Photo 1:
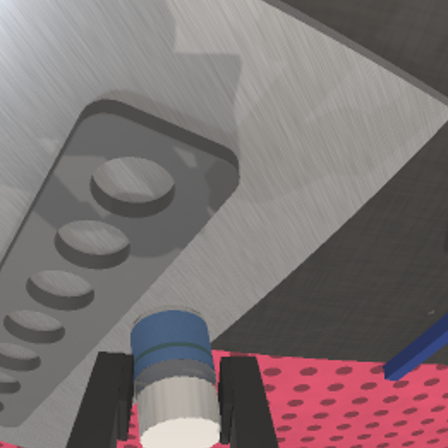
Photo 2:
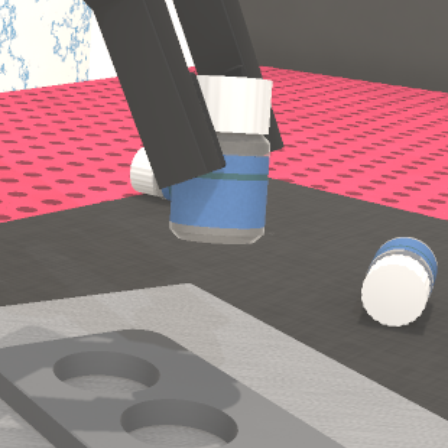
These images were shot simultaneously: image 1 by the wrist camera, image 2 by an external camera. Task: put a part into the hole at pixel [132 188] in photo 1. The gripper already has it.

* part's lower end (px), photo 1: [167, 324]
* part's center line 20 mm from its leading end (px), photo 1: [175, 383]
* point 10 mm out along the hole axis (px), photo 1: [129, 213]
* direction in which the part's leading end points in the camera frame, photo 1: [-0.06, -0.58, 0.81]
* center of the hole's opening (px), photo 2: [106, 371]
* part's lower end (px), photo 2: [216, 239]
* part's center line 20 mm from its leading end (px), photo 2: [221, 152]
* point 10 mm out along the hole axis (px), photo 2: [109, 332]
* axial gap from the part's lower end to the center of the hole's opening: 34.7 mm
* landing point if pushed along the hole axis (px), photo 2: [201, 377]
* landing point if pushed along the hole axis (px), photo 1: [172, 232]

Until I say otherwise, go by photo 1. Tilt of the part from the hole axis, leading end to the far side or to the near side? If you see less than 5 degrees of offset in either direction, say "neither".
far side

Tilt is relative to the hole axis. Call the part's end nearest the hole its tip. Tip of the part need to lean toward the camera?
Yes

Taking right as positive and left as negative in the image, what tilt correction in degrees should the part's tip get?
7°

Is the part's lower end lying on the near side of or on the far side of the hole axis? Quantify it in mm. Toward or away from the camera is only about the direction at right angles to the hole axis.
18.8 mm to the far side

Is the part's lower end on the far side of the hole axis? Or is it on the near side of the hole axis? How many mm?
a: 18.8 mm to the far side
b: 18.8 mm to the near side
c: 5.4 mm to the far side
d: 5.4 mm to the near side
a
